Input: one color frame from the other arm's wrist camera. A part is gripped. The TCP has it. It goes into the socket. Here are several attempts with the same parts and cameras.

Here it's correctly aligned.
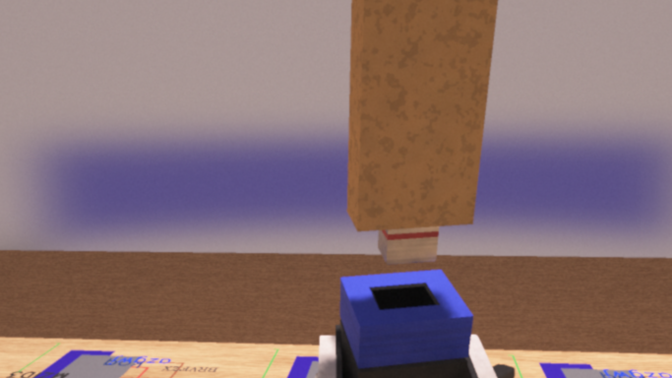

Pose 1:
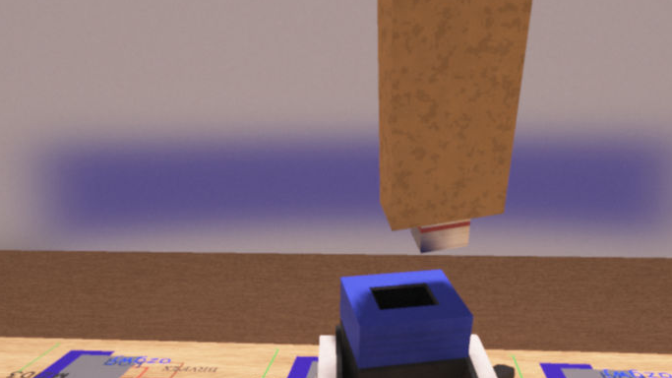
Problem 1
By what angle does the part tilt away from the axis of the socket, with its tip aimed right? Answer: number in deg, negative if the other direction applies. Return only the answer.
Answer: 2
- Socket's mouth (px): [403, 295]
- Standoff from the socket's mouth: 6.8 mm

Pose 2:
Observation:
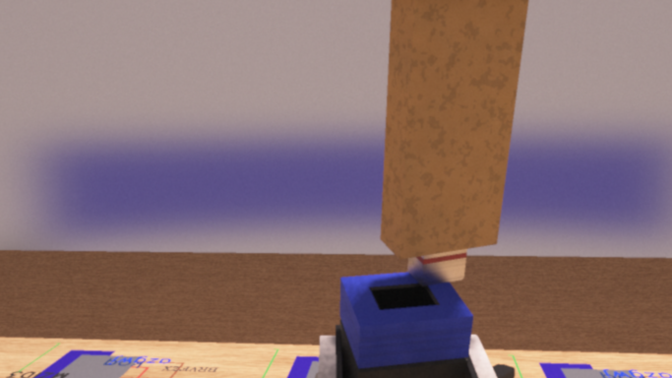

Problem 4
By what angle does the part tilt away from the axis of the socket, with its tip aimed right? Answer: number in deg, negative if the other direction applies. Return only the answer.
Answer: 0
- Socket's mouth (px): [403, 295]
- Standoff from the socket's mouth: 0.2 mm

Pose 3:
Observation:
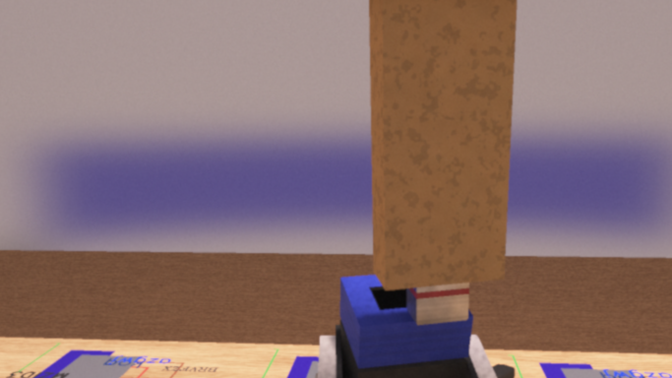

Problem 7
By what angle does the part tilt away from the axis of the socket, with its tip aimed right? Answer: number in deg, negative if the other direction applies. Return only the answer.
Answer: 4
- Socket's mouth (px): [403, 295]
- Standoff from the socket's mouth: 0.5 mm

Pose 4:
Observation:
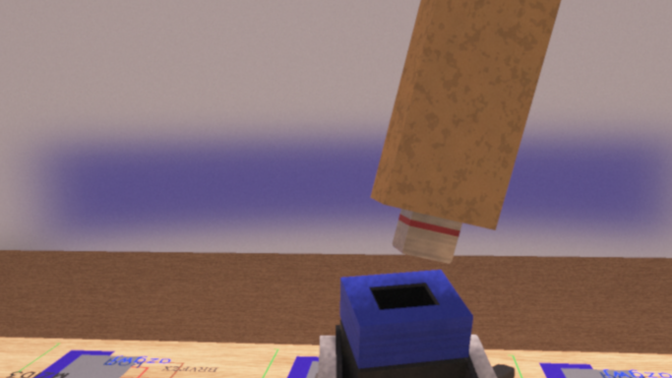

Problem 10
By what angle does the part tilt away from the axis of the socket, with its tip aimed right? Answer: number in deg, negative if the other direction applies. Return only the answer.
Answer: -11
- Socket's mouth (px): [403, 295]
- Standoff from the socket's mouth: 7.7 mm

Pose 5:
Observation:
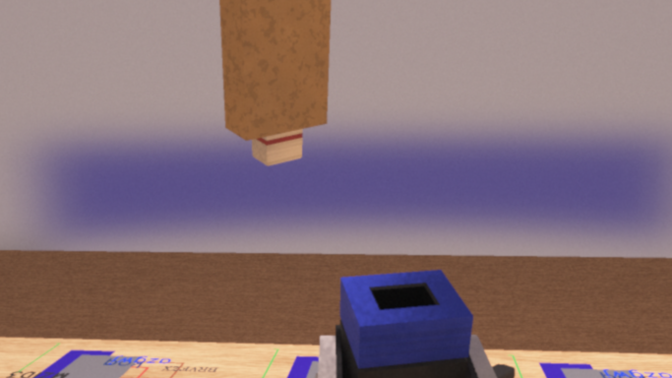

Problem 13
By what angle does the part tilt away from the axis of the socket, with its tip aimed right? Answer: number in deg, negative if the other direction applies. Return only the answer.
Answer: -2
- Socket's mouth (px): [403, 295]
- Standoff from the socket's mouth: 11.5 mm

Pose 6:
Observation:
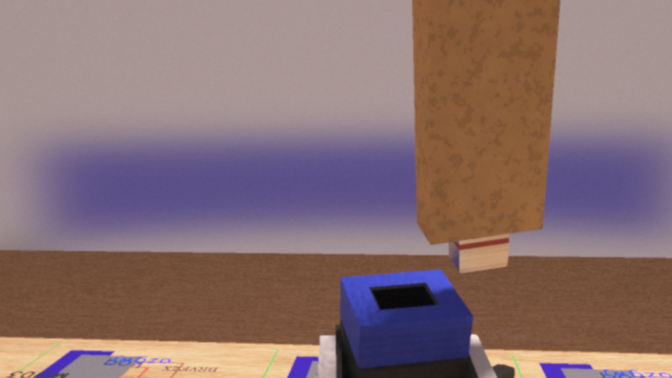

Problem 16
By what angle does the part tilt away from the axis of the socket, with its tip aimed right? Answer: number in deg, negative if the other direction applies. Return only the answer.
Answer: 5
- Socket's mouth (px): [403, 295]
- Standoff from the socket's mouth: 4.6 mm

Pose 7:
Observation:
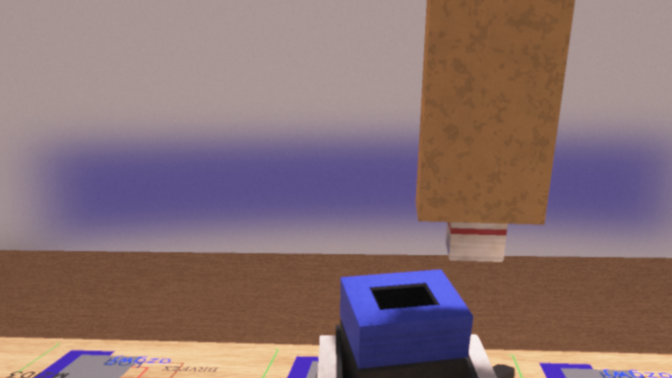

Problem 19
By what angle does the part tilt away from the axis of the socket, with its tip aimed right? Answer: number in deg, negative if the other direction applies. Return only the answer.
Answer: 1
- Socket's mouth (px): [403, 295]
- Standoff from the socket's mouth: 8.2 mm
